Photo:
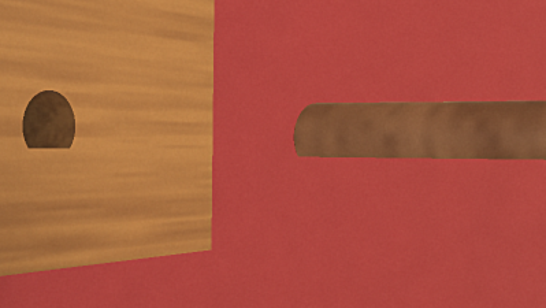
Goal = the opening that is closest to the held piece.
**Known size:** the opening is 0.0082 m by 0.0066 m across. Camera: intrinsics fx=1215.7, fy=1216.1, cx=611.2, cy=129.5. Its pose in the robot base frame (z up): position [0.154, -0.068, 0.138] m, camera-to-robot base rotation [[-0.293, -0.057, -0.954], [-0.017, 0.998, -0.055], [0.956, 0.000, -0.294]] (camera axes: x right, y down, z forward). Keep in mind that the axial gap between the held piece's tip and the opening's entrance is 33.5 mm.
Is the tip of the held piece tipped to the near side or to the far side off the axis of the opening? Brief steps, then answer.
Tip at (313, 136)
20 mm back along its center line: (477, 137)
If it were straight, that would be at (489, 137)
The difference has a component of 10.4 px to the near side
At about 3.96 px/mm, that's 10.4 / 3.96 = 2.6 mm
Its tail end leans asin(2.6 / 20) = 7° that way, so its tip points to the far side
So: Far side

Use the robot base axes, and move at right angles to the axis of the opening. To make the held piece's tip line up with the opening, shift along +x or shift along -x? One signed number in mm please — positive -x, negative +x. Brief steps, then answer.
Move toward the bottom of the picture ≈ -1.2 mm, along [-0.06, 1.00, 0.00]
Move to the far side ≈ -0.6 mm, along [-1.00, -0.06, 0.00]
x: -1.2 × -0.06 + -0.6 × -1.0 = 0.7 mm
So: -0.7

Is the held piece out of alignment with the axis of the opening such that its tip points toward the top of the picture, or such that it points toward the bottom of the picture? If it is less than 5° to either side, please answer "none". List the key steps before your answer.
Tip at (313, 136)
20 mm back along its center line: (477, 137)
If it were straight, that would be at (489, 137)
The difference has a component of 0.1 px toward the bottom of the picture
At about 10.02 px/mm, that's 0.1 / 10.02 = 0.0 mm
Its tail end leans asin(0.0 / 20) = 0° that way
So: none

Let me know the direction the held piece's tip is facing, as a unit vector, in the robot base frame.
[-0.13, -0.01, -0.99]

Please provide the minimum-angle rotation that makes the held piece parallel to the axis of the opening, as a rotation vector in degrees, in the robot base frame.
[0, -8, 0]

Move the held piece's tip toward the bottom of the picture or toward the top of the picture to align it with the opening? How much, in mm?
Up, 1.2 mm

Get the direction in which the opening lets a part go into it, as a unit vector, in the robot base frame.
[0.00, 0.00, -1.00]

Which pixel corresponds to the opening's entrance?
(49, 126)

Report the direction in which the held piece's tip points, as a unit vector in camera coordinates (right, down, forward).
[-0.91, 0.00, 0.42]

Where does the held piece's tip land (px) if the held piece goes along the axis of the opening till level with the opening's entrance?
(53, 136)
